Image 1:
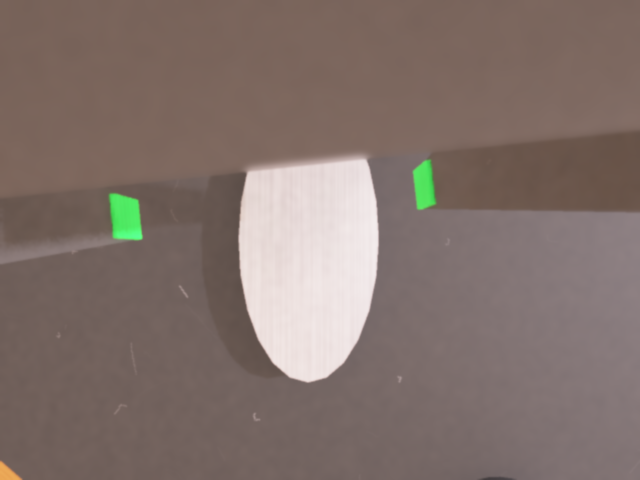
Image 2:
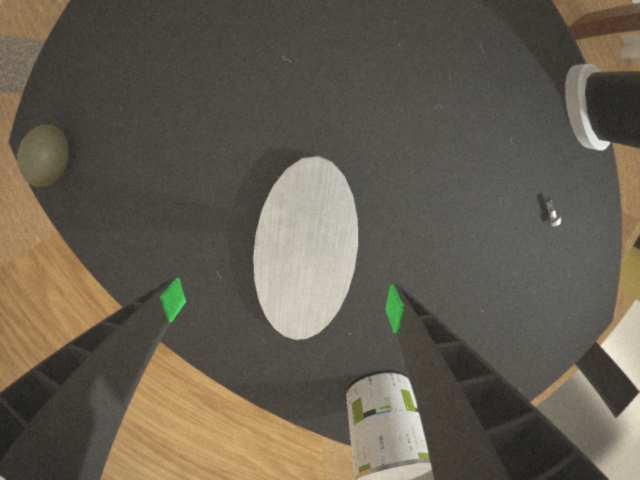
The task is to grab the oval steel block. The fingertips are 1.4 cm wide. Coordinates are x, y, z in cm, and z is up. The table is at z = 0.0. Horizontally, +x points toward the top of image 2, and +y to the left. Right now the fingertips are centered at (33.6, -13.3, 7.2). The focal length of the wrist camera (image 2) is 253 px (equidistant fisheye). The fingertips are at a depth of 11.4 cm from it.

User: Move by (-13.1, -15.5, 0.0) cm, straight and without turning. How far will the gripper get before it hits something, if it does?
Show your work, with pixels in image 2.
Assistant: Path of the gripper's tip: (279, 296) to (471, 404)
Height above the table: 7.2 cm to 7.2 cm
Nothing is in the way.
Answer: All the way
